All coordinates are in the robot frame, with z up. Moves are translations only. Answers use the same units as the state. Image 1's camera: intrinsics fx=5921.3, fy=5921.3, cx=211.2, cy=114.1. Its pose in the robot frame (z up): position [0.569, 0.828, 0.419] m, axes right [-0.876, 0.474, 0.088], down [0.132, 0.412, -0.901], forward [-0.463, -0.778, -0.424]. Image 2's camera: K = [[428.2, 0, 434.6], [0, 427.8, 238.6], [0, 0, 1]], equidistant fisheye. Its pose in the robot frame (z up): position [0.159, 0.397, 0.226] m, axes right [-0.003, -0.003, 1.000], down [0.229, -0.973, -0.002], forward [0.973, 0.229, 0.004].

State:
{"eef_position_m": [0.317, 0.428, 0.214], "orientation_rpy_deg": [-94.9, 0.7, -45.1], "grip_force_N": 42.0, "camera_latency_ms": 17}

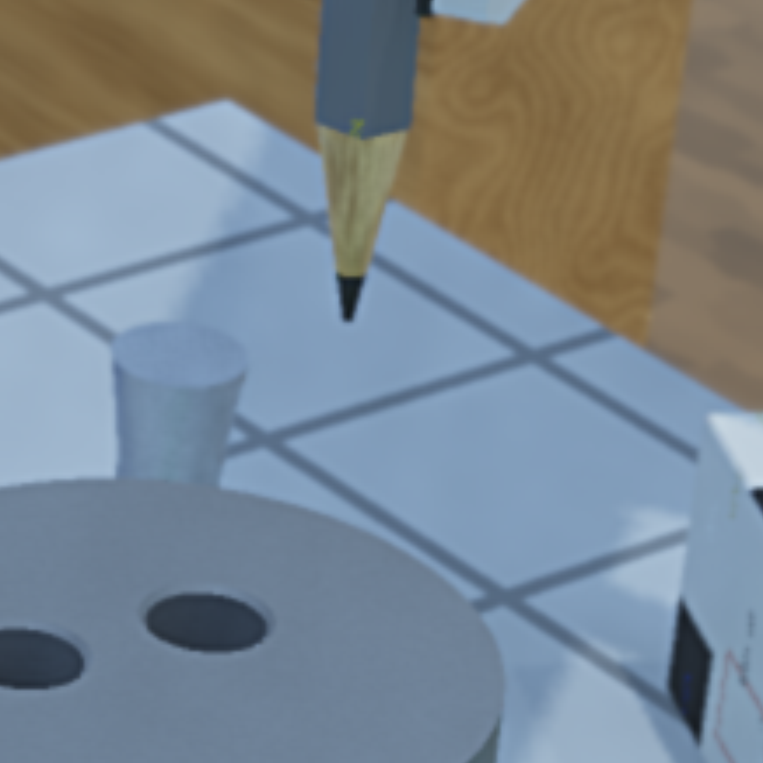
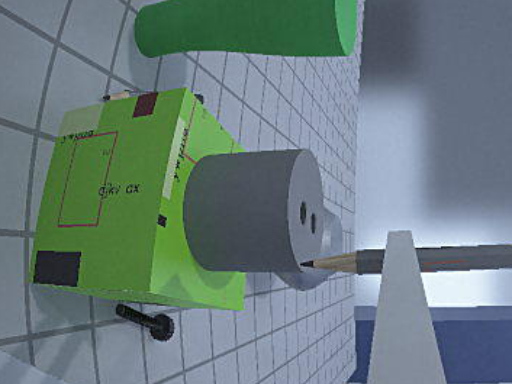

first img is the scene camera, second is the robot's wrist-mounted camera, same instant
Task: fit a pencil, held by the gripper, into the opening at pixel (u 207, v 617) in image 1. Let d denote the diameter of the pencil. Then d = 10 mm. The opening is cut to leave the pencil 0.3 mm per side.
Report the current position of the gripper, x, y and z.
[0.317, 0.428, 0.214]
